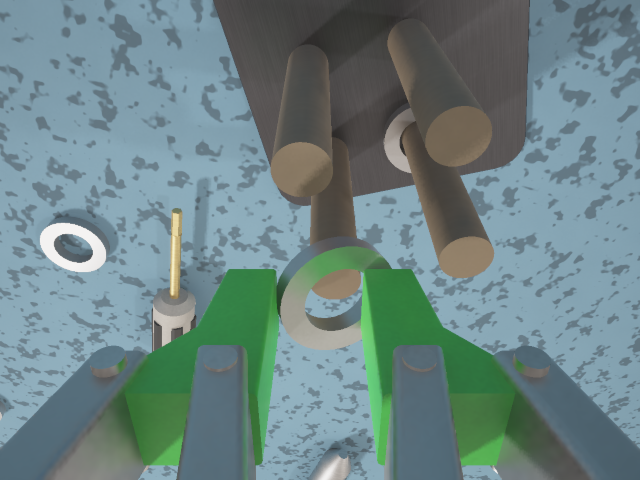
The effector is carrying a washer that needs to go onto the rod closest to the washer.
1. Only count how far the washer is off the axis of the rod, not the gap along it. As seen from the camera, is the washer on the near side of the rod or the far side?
near

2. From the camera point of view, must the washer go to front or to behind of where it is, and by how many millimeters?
To behind, 7.6 mm

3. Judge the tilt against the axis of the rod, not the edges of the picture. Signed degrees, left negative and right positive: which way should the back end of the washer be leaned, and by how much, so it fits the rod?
-19°

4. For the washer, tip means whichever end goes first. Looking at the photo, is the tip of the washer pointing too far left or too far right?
It's pointing too far left.

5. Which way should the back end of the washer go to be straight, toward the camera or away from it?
Away from the camera, by 9°.
